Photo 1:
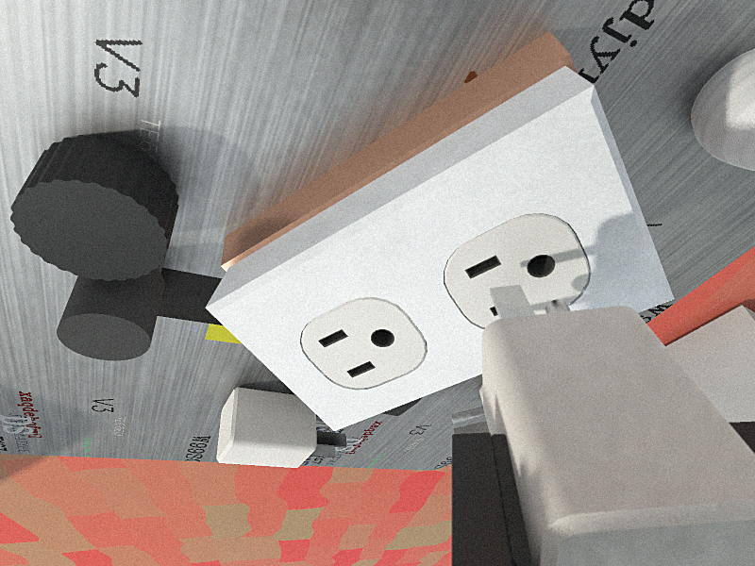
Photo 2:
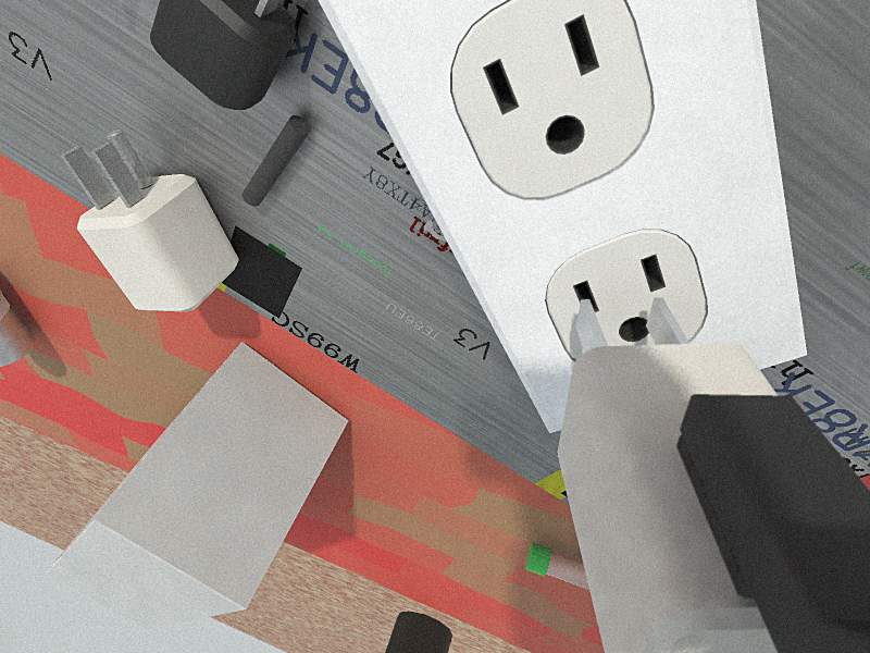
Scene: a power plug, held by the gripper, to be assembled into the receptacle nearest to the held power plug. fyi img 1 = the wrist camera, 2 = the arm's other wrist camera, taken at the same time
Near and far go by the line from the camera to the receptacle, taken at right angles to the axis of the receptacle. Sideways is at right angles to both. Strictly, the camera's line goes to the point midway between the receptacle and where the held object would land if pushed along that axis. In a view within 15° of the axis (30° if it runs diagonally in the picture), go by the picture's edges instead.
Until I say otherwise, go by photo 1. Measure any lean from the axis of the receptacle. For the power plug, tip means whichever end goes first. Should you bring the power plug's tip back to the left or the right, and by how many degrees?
The right, 4°
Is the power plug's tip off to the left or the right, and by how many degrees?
The left, 4°
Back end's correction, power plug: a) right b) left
b
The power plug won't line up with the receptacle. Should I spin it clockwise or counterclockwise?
Spin it 25° counterclockwise.
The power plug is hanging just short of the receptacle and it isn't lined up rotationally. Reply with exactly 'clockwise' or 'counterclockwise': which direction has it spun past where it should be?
clockwise
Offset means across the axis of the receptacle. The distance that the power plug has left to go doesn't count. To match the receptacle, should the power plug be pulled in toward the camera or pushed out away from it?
Pulled in
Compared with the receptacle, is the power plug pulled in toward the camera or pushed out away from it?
Pushed out
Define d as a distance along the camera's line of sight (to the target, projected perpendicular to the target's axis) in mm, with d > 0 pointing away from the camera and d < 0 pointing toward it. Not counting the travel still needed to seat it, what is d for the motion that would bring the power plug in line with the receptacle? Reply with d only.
-4.3
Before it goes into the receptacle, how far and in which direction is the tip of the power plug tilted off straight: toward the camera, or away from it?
2° away from the camera
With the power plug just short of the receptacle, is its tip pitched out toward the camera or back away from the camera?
Back away from the camera
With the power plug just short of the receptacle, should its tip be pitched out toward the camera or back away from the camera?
Out toward the camera
